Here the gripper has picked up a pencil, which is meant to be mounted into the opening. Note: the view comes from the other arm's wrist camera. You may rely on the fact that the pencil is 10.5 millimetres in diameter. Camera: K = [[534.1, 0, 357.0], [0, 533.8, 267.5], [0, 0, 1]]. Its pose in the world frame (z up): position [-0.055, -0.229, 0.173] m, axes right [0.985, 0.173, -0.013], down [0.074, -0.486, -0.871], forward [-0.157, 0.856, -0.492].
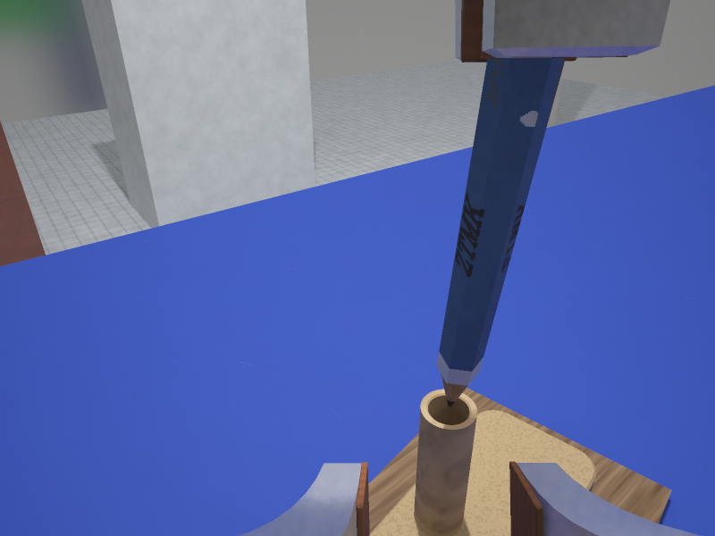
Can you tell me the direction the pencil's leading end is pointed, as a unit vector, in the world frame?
[-0.05, 0.29, -0.96]

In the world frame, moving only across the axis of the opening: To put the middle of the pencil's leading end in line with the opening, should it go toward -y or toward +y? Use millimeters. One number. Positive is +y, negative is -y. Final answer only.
0.0

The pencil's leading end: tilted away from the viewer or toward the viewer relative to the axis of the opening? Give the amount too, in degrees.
16.8 deg away

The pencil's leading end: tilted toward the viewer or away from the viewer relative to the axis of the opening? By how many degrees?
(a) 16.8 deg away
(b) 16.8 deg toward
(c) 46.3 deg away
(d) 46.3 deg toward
a

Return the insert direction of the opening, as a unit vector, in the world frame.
[0.00, 0.00, -1.00]

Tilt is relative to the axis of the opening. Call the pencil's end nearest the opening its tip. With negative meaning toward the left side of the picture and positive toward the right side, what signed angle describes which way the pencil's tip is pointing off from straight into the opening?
-3.4°

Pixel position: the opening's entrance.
(448, 408)

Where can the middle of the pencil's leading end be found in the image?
(450, 404)

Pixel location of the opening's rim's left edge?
(428, 405)

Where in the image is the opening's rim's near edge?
(447, 423)

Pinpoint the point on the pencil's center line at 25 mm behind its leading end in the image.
(461, 351)

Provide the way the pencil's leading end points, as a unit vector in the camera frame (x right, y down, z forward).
[0.02, 0.69, 0.73]

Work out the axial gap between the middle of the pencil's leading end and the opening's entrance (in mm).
1.3

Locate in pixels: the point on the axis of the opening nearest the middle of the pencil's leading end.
(449, 404)

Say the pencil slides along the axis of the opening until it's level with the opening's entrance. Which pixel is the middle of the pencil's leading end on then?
(449, 408)

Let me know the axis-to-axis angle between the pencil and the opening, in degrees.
17.1
